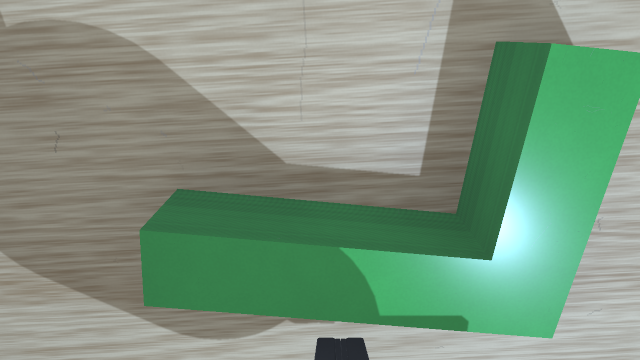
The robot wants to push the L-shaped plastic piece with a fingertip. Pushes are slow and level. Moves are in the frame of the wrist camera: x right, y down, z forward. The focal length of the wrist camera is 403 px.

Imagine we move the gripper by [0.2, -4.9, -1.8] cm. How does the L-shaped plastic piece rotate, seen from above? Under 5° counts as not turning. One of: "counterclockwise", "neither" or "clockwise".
clockwise

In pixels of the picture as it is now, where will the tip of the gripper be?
[349, 232]

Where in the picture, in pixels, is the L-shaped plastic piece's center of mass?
[407, 226]

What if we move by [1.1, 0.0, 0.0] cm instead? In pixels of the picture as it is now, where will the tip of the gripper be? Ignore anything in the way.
[368, 355]

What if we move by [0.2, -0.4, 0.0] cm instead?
[344, 345]
